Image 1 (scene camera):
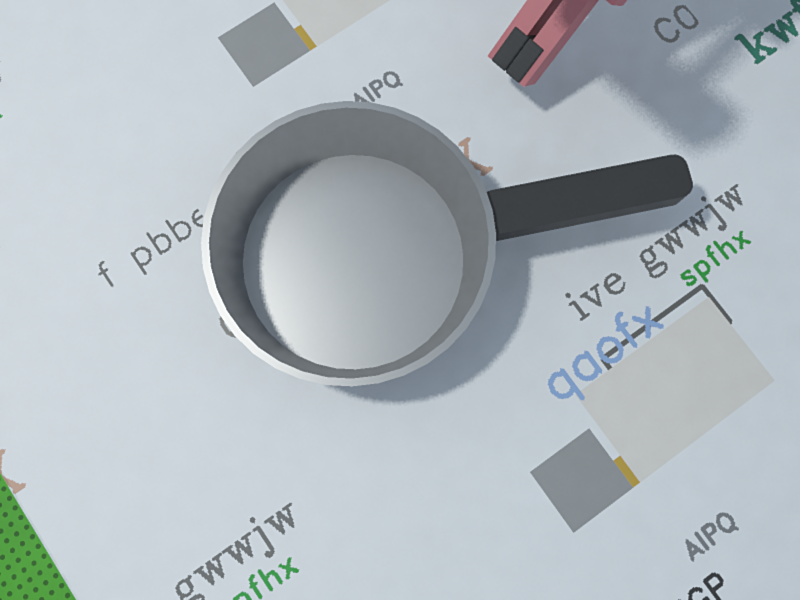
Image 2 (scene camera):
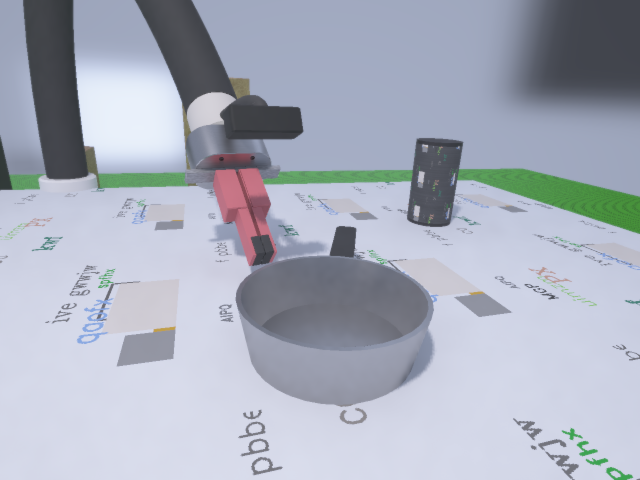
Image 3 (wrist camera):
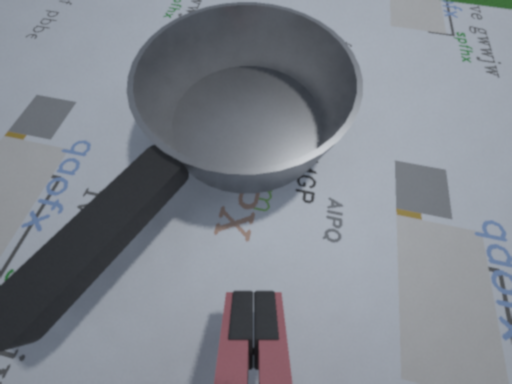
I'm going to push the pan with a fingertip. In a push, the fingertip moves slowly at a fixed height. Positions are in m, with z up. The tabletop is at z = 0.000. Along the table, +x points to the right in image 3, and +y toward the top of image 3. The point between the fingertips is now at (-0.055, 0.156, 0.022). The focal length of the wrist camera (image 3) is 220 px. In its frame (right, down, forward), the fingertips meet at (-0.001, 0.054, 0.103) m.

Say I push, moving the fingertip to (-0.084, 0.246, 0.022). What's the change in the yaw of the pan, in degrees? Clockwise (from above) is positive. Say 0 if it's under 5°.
11

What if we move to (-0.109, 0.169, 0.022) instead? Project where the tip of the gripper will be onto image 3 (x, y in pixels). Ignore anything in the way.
(143, 276)

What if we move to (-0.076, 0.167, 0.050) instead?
(198, 279)

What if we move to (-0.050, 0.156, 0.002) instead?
(262, 303)
